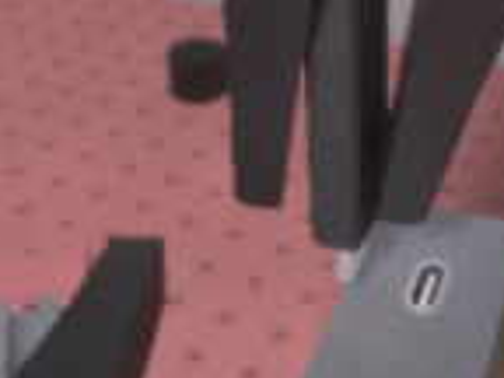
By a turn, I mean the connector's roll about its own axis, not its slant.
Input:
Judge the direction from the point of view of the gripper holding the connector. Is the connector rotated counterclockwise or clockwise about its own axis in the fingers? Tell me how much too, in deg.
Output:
Clockwise, 17°

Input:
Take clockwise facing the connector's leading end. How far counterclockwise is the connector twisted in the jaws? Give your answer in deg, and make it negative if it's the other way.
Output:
17

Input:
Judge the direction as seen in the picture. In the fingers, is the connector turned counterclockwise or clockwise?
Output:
Clockwise

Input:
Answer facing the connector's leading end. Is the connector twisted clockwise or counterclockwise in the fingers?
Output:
Counterclockwise
